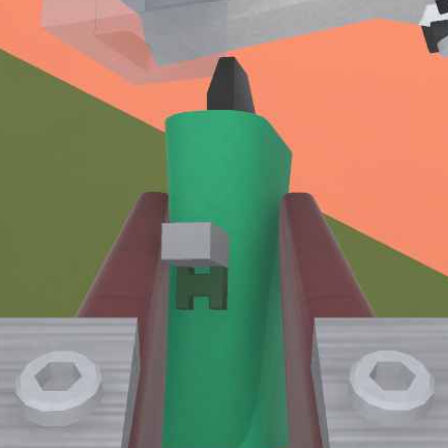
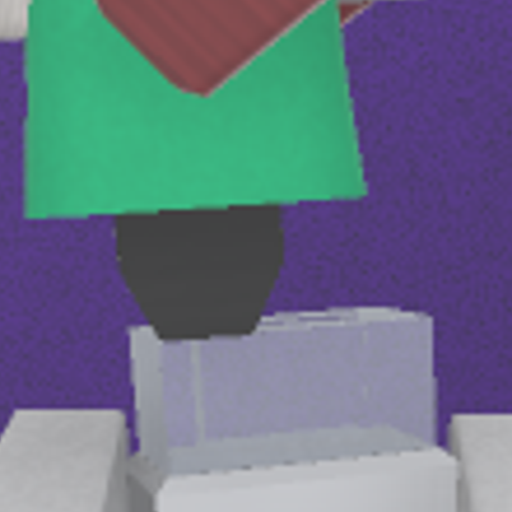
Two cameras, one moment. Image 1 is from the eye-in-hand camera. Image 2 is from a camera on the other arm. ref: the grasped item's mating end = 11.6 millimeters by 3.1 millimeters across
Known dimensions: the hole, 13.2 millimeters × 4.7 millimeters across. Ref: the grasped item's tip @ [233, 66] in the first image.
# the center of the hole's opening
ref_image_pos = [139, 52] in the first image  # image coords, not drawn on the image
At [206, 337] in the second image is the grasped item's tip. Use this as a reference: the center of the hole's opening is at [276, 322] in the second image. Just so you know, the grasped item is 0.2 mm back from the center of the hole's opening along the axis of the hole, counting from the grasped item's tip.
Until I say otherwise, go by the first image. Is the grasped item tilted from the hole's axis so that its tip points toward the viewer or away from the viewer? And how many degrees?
0 degrees
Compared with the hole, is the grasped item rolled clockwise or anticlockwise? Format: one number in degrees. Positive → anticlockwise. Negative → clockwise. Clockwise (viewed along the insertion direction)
-9
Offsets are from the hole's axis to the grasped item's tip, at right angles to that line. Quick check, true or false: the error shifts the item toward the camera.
False
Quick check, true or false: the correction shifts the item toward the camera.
True
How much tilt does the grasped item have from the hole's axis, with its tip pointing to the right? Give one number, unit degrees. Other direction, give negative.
0
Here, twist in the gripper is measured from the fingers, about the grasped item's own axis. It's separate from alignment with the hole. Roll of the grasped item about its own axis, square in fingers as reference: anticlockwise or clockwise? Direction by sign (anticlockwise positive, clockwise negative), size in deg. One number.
15
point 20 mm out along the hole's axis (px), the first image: [132, 224]
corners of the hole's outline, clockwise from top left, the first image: [91, 35], [129, 30], [183, 68], [148, 72]
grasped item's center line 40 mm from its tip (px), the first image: [226, 413]
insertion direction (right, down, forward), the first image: [0.02, -0.98, 0.22]
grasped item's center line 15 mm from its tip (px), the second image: [189, 114]
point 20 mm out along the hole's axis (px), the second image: [259, 45]
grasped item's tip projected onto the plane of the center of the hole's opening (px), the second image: [206, 339]
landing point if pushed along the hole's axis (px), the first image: [233, 65]
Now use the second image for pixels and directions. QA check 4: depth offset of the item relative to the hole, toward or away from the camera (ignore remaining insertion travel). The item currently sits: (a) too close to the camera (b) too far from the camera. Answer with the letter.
a
